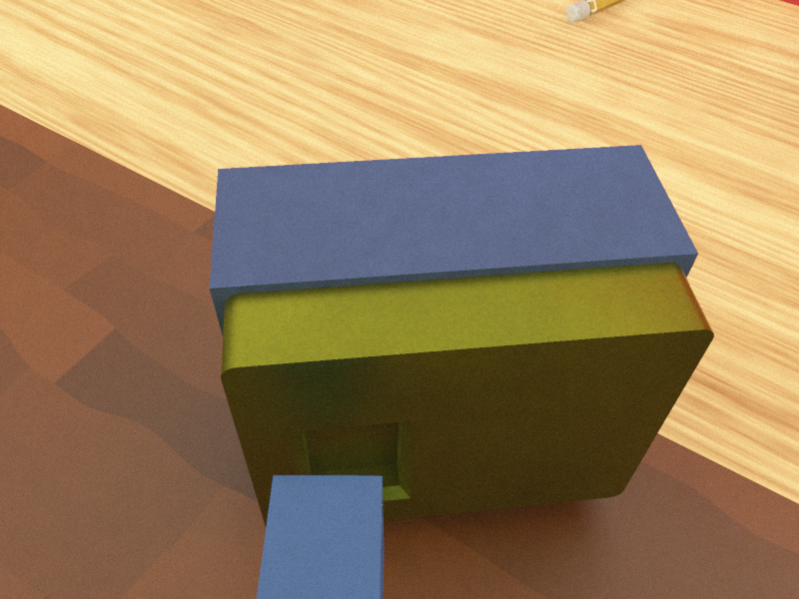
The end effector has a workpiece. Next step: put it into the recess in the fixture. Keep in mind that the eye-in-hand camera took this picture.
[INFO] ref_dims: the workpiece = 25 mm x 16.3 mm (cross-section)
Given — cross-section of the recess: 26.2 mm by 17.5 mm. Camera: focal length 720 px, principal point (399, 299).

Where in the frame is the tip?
(333, 513)
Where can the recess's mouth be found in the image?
(355, 468)
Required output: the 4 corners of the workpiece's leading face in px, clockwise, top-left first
(273, 474), (382, 474), (384, 546), (290, 546)
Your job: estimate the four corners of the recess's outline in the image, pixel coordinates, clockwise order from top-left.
(301, 437), (404, 427), (400, 494), (312, 503)
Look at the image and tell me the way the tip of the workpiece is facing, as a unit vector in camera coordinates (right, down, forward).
[0.00, -0.73, 0.68]
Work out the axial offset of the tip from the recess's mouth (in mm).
12 mm
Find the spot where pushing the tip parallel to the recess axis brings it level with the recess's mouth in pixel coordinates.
(329, 447)
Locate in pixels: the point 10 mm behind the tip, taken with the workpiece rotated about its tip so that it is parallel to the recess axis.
(336, 575)
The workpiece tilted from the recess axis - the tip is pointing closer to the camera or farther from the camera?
farther
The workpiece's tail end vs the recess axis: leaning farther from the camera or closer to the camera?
closer
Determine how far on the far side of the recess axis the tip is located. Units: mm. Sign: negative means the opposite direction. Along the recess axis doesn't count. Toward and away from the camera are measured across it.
-9
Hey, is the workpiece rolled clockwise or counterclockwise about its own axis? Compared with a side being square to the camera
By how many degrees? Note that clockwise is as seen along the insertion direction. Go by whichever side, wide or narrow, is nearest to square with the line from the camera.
counterclockwise, 5.4 degrees
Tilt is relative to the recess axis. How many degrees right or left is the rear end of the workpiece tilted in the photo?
6.7° left.
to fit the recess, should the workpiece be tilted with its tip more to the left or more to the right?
left
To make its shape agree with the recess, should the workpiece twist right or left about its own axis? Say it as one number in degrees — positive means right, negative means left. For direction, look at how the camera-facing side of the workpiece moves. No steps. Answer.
0.8
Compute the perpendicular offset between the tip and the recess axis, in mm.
10 mm
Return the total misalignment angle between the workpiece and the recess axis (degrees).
7.3 degrees
